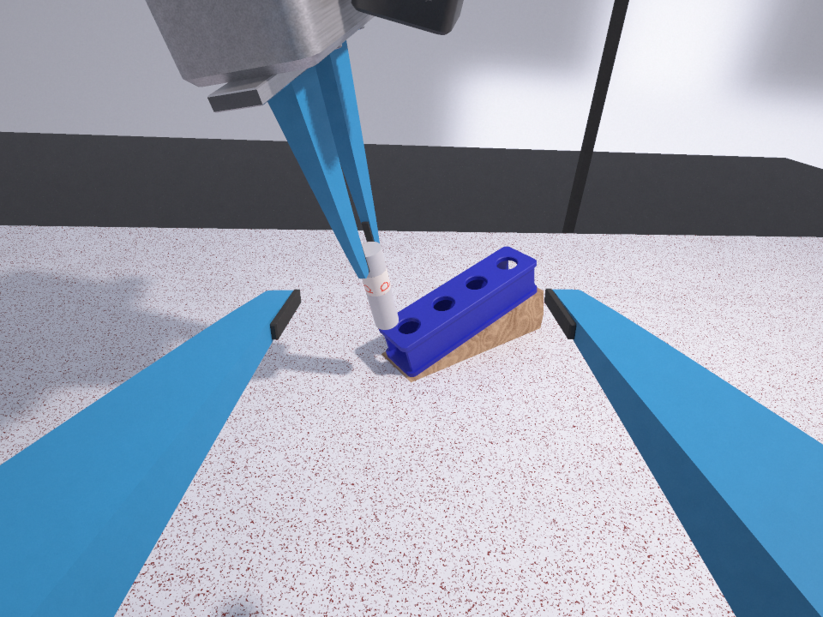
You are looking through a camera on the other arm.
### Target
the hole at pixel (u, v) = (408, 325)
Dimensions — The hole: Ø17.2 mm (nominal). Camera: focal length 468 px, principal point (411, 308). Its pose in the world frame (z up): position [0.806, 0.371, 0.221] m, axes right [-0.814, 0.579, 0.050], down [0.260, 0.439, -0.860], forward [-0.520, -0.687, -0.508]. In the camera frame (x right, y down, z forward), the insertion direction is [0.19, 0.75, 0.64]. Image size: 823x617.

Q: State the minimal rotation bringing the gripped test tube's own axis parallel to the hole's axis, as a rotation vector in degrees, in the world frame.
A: [1, 1, 0]
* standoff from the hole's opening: 21.1 mm
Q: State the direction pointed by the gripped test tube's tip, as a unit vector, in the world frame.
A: [-0.27, -0.02, -0.96]
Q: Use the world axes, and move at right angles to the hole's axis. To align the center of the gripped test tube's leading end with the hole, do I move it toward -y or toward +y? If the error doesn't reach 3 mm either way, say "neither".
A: -y
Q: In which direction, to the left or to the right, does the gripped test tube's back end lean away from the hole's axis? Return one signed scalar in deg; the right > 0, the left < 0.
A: +1.5
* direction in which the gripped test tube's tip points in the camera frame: [0.16, 0.75, 0.64]
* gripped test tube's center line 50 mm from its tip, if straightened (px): (369, 262)
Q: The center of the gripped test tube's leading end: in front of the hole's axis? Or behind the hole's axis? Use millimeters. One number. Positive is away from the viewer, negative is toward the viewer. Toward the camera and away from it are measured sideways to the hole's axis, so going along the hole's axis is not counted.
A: -15.1
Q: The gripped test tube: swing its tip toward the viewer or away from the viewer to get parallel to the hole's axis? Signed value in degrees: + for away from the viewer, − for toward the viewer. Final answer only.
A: -0.6
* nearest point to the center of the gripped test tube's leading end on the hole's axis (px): (403, 303)
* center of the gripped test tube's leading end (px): (387, 322)
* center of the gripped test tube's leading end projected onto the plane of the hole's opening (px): (393, 344)
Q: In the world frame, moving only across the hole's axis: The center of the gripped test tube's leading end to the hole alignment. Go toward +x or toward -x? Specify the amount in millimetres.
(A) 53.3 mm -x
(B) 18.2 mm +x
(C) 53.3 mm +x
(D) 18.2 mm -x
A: D
